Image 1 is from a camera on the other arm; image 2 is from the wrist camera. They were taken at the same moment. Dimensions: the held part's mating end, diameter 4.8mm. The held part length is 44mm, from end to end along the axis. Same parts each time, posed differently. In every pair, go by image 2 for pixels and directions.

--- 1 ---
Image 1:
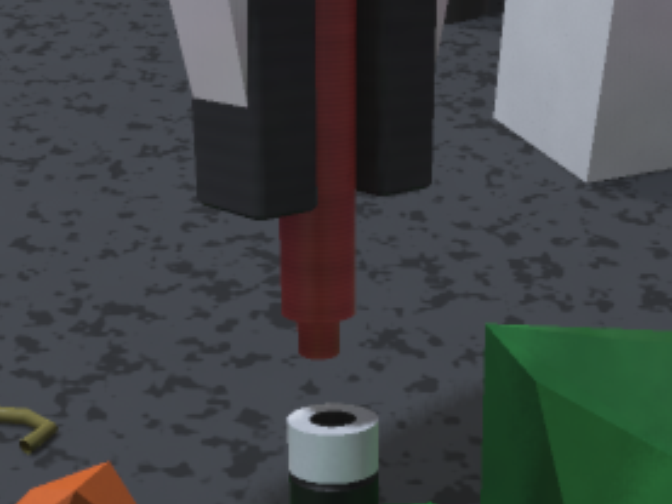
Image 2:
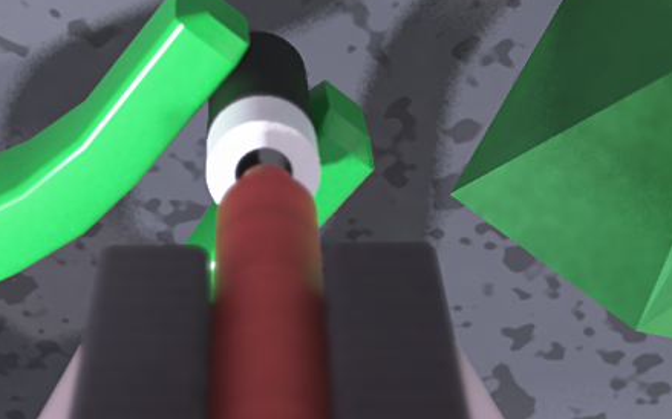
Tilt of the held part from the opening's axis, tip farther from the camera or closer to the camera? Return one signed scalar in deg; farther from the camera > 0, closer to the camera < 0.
-2
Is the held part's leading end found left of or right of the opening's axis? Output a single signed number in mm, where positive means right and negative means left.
0
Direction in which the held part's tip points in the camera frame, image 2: [-0.02, -0.57, 0.82]

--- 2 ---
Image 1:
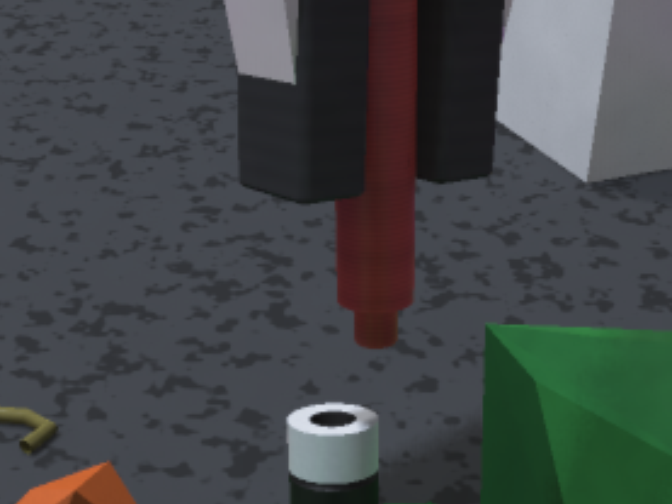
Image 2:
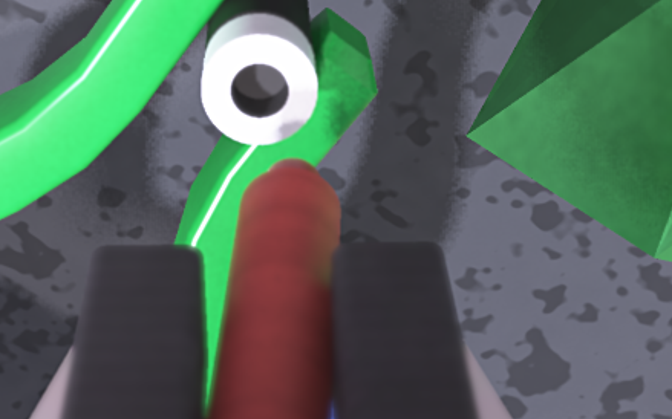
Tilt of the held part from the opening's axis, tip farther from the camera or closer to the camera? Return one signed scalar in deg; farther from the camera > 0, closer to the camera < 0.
-5
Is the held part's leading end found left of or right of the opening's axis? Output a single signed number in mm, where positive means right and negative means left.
3
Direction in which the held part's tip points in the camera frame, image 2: [0.06, -0.60, 0.80]

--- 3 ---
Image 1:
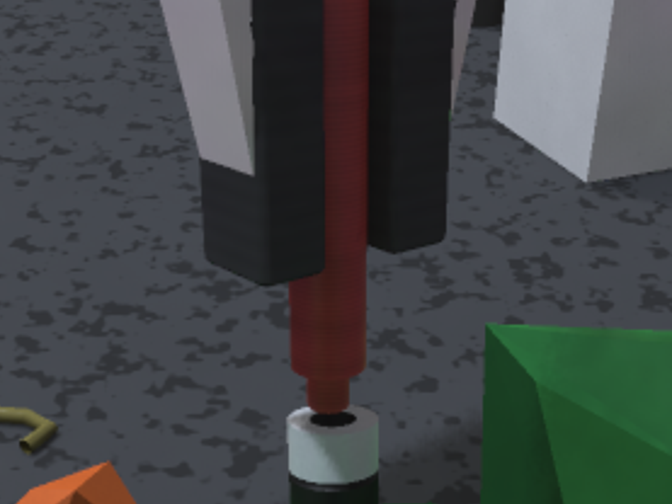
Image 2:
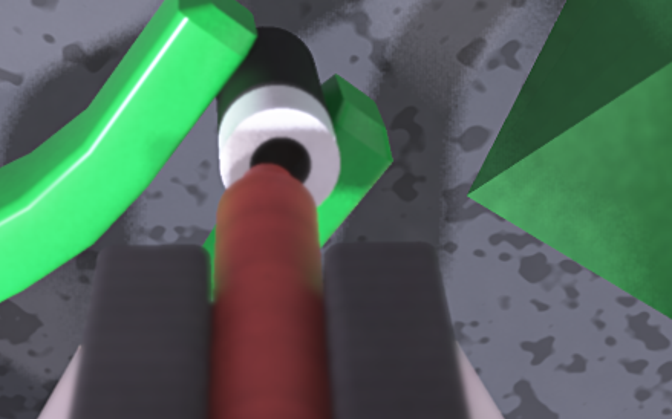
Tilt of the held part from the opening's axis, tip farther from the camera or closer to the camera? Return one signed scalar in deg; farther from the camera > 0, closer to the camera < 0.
-4
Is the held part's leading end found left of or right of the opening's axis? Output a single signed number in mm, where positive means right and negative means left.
-1
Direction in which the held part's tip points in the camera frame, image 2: [-0.02, -0.57, 0.82]
